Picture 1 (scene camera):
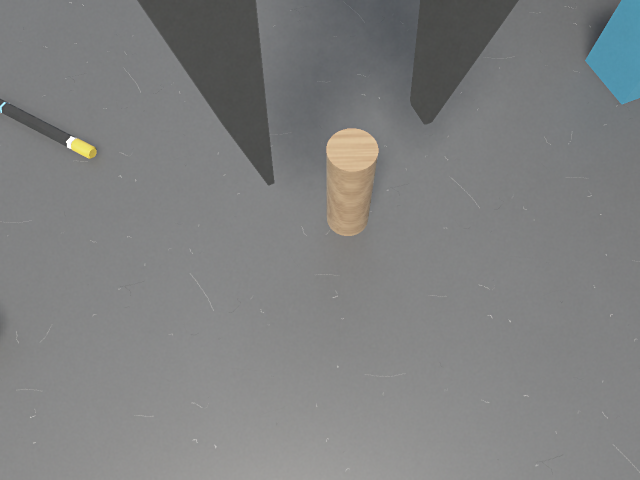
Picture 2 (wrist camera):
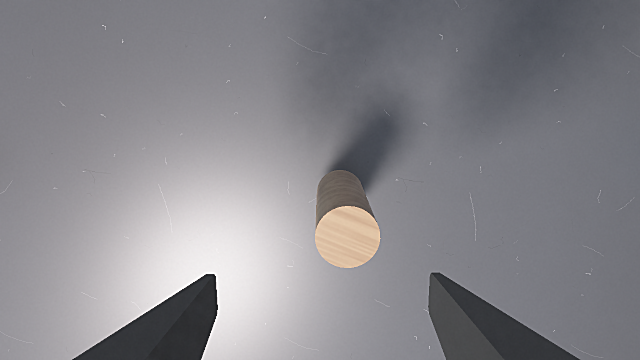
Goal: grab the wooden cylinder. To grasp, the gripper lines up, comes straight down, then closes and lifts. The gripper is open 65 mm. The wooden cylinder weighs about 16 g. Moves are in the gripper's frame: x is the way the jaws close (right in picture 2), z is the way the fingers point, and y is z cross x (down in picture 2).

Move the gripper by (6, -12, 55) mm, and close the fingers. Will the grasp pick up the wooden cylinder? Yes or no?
Yes

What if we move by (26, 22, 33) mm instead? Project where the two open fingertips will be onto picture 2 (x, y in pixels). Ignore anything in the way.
(305, 304) and (471, 303)

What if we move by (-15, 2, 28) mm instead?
(195, 261) and (370, 260)
